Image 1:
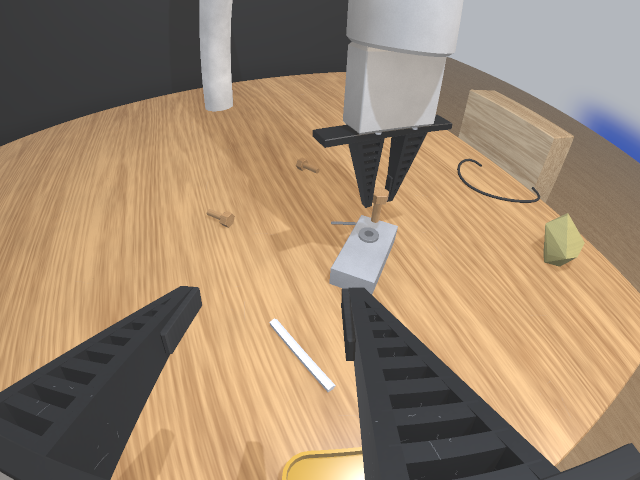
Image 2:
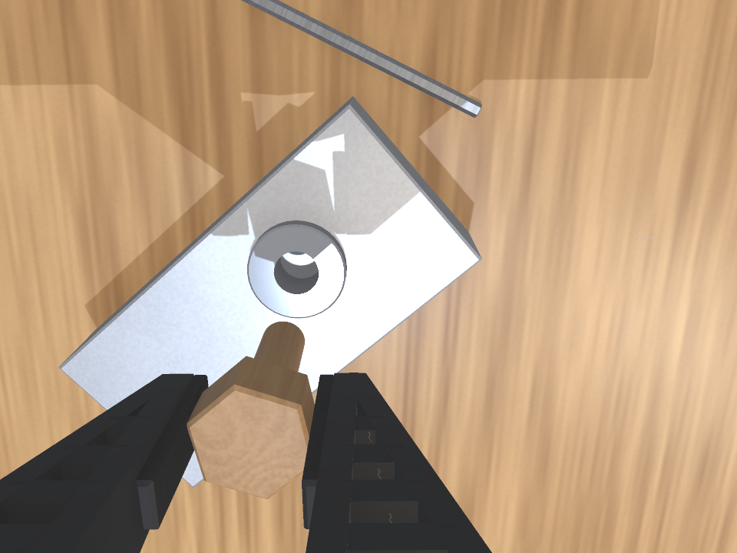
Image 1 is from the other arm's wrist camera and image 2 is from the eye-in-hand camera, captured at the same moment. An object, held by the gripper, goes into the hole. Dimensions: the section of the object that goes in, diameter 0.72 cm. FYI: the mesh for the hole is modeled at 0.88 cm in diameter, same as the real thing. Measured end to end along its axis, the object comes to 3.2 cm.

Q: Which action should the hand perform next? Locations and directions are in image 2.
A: Shift the object 1.7 mm left and 5.0 mm to the near side. Then push it straight in.
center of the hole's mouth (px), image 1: (368, 233)
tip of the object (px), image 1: (374, 220)
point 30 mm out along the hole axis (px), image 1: (373, 208)
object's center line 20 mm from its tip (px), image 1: (378, 202)
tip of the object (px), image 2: (283, 340)
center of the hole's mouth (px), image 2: (296, 273)
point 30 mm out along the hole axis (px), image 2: (274, 335)
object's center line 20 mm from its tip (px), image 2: (265, 399)
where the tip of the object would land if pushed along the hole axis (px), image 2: (297, 298)
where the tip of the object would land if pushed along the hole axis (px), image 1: (371, 237)
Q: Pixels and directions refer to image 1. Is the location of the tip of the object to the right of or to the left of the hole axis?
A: right
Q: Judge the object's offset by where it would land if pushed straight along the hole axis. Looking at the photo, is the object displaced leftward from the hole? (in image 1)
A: No
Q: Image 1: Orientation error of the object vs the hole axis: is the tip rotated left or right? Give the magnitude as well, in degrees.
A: 0.0°
